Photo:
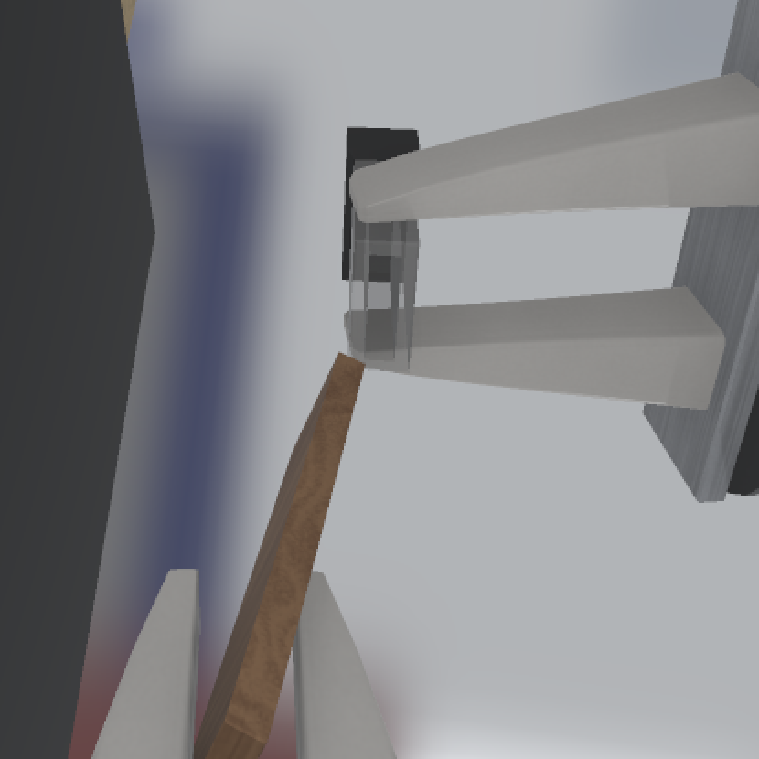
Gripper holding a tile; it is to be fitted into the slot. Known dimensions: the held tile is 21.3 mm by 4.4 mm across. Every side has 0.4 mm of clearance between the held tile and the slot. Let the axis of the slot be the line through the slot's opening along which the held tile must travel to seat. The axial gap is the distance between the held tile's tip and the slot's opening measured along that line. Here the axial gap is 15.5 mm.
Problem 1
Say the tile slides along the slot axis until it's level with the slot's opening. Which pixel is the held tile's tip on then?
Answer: [330, 342]
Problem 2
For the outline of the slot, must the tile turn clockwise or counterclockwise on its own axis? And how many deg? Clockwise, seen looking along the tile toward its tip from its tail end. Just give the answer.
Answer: 18.6 deg counterclockwise
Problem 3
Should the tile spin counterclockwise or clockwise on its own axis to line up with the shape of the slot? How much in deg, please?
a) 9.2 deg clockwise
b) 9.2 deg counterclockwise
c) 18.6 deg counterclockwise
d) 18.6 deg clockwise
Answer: c
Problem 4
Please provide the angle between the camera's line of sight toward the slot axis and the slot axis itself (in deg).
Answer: 38.7
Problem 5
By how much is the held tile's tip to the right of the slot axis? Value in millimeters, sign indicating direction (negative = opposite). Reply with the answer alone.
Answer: -8.8
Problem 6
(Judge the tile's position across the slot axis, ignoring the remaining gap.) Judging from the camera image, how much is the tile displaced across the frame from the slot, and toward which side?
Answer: 8.8 mm toward the left
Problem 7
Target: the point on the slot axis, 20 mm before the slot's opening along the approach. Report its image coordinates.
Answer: [385, 395]
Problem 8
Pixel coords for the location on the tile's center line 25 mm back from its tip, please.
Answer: [294, 520]
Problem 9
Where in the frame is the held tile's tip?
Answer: [328, 407]
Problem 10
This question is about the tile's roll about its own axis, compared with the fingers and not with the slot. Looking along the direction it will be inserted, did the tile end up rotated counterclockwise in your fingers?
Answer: No
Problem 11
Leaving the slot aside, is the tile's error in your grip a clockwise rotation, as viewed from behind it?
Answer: Yes
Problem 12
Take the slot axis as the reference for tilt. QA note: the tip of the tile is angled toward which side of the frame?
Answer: Right
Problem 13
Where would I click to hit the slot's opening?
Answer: [382, 309]
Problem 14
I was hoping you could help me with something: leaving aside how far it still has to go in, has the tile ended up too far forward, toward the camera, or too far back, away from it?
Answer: back
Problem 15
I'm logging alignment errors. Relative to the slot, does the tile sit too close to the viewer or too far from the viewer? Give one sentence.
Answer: It sits too far from the viewer.
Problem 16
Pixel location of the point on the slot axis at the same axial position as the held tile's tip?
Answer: [384, 374]
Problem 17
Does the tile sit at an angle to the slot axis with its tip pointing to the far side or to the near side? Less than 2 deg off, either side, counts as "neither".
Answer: Far side
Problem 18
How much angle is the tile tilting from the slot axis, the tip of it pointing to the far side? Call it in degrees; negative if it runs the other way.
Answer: +7.9
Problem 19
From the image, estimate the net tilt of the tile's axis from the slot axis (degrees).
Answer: 11.7
